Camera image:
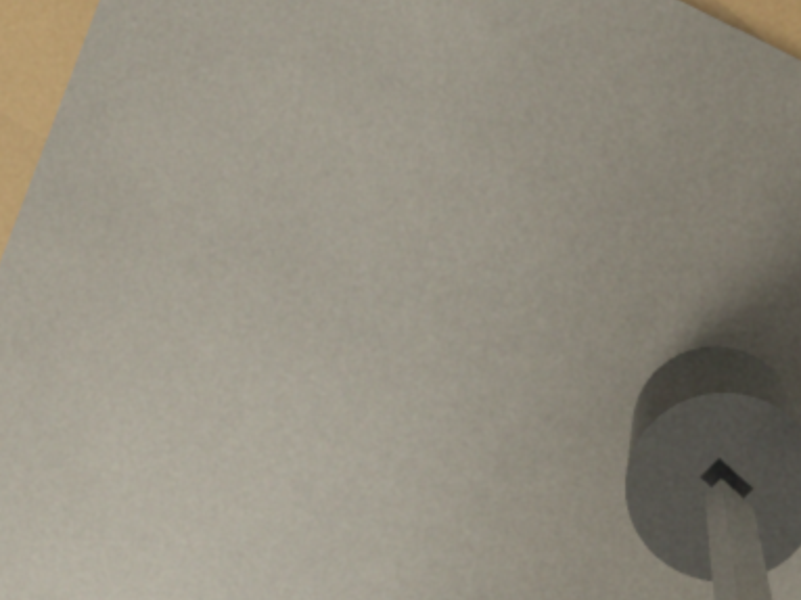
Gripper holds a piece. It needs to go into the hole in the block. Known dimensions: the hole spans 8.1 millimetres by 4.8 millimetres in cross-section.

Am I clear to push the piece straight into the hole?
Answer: Yes. It's lined up and straight, so slide it straight in.
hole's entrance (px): (726, 482)
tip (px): (728, 501)
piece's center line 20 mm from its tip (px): (735, 546)
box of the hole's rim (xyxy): [699, 457, 753, 508]
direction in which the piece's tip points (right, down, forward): [0.02, -0.18, 0.98]
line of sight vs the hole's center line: 18°
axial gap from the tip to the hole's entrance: 9.9 mm
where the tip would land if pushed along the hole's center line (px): (726, 482)
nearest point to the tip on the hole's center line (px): (729, 502)
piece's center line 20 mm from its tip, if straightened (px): (736, 546)
